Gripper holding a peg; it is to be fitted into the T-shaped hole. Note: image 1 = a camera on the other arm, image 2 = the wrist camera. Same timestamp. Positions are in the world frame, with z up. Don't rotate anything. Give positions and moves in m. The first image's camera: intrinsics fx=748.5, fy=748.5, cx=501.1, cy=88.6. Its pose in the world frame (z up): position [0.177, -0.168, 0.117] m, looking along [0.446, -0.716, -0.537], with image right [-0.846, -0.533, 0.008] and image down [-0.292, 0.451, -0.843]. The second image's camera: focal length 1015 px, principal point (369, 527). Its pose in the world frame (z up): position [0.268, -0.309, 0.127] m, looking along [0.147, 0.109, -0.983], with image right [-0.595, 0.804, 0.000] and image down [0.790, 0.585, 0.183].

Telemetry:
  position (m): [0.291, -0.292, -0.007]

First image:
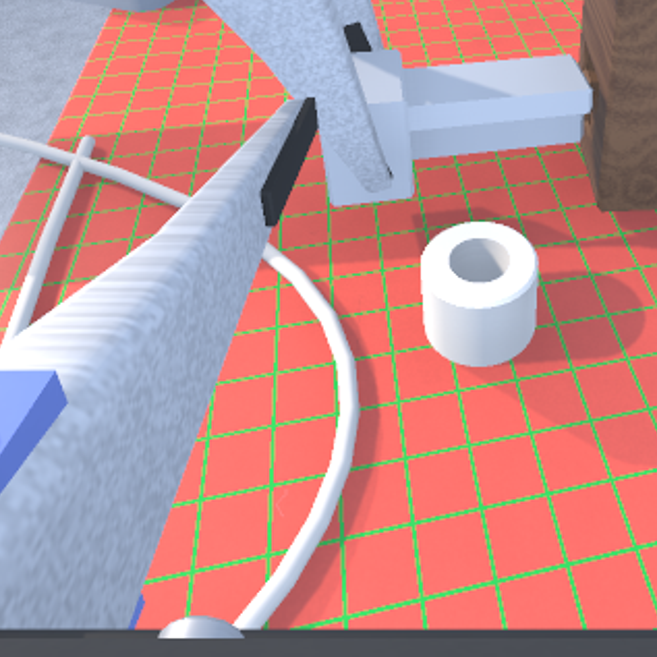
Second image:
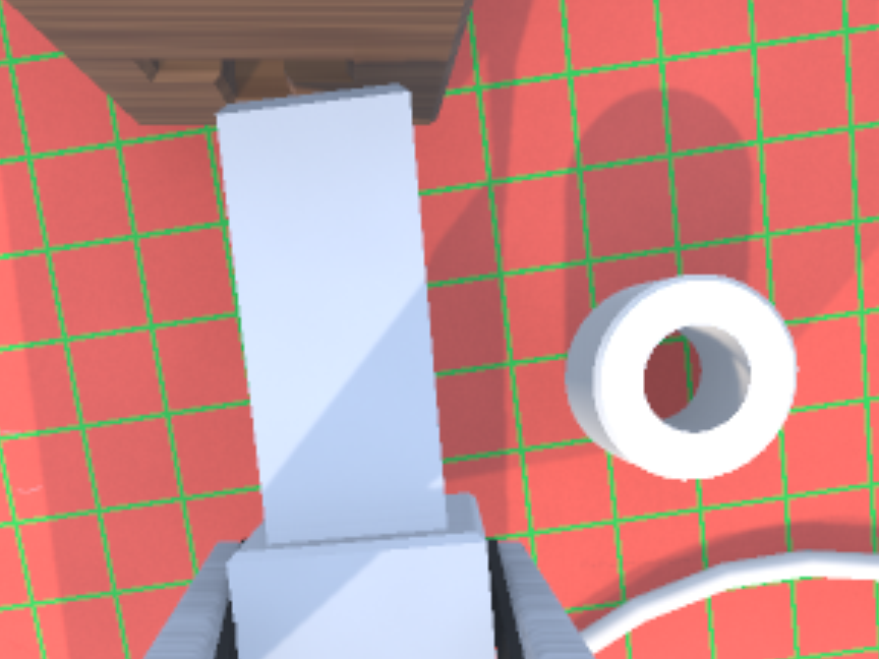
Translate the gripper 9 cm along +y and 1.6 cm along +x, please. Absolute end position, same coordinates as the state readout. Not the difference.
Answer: [0.307, -0.202, -0.007]
